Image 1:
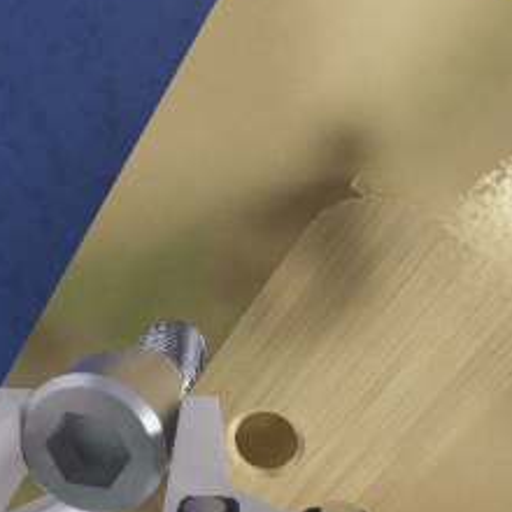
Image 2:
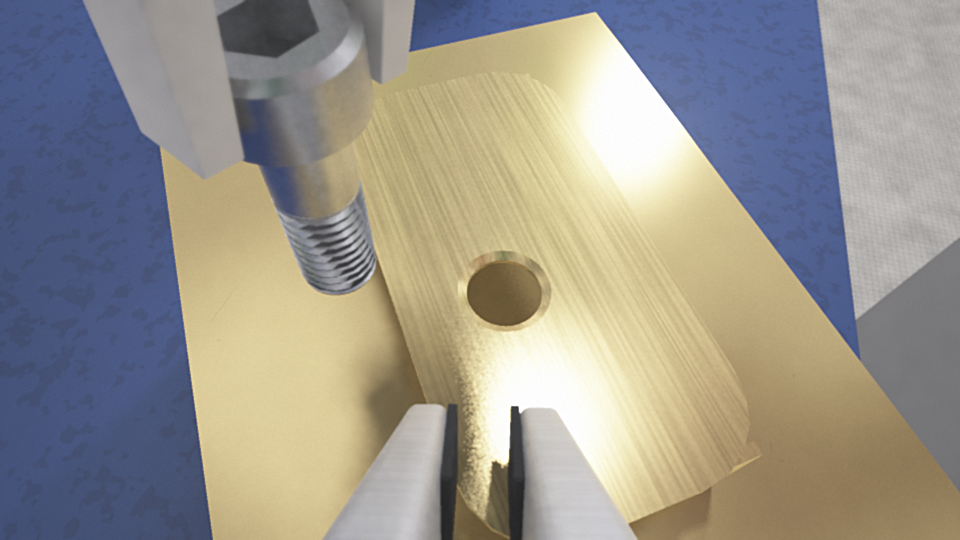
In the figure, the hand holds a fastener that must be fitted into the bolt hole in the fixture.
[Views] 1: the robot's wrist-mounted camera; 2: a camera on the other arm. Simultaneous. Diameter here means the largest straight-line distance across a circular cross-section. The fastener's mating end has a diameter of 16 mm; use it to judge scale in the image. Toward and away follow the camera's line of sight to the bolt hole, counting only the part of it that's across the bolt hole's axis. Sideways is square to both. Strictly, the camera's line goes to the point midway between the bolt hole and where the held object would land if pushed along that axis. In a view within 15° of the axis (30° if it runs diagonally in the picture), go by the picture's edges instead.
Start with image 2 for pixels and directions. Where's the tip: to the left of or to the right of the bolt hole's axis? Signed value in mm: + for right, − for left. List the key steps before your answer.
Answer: Tip at [339, 265], bolt hole at [504, 289]
Gap along the axis ≈ 10.7 mm
Pushed straight in, it lands at [347, 290]
Its miss has a component of 156.5 px left
Scale that way ≈ 4.39 px/mm
Offset = 156.5 / 4.39 = 35.6 mm
So: -35.6

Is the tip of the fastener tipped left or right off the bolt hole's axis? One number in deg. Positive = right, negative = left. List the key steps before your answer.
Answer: Tip at [339, 265]
50 mm back along its center line: [280, 71]
If it were straight, that would be at [280, 75]
The difference has a component of 0.4 px left
At about 7.27 px/mm, that's 0.4 / 7.27 = 0.1 mm
Its back end leans asin(0.1 / 50) = 0° that way
So: 0

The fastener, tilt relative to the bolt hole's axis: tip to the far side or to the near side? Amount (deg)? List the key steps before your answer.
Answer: Tip at [339, 265]
50 mm back along its center line: [280, 71]
If it were straight, that would be at [280, 75]
The difference has a component of 4.4 px to the far side
At about 4.8 px/mm, that's 4.4 / 4.8 = 0.9 mm
Its back end leans asin(0.9 / 50) = 1° that way, so its tip points to the near side
So: near side, 1°
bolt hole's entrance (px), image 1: [265, 443]
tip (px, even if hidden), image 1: [176, 349]
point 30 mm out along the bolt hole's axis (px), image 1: [249, 500]
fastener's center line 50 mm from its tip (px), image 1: [104, 432]
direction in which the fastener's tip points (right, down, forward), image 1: [0.16, -0.31, 0.94]
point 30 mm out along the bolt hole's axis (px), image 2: [515, 209]
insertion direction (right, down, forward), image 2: [-0.03, 0.53, 0.85]
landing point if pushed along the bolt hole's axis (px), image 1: [186, 338]

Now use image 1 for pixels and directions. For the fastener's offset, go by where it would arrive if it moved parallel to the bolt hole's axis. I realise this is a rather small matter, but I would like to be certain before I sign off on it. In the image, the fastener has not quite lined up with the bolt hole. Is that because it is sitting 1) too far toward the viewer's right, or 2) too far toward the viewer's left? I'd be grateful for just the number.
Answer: 2

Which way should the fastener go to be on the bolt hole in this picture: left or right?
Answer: right

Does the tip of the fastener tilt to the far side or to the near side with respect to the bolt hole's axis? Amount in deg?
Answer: far side, 1°

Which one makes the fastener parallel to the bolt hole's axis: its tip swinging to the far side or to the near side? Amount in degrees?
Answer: near side, 1°
